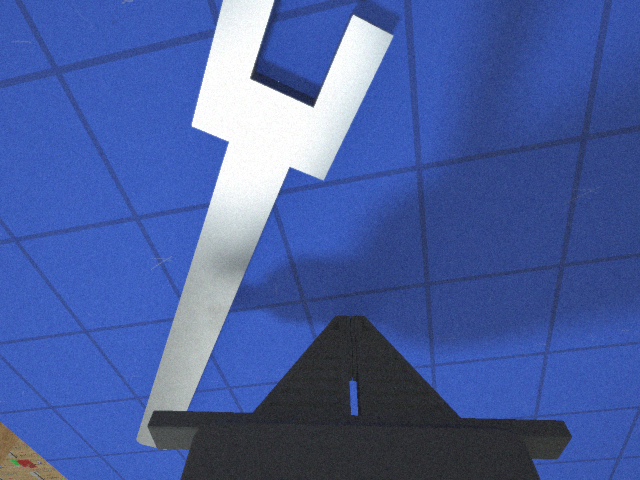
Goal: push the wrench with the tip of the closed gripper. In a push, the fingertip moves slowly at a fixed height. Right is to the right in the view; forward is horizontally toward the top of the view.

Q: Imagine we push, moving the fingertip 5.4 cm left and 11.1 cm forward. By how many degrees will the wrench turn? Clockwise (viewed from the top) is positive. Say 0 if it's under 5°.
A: -24

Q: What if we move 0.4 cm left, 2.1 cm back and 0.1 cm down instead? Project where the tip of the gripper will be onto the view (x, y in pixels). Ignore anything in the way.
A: (338, 352)

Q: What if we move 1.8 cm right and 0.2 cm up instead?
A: (392, 325)

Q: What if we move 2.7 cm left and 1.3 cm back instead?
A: (286, 342)

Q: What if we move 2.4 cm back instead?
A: (347, 359)

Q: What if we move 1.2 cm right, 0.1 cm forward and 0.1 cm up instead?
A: (378, 320)
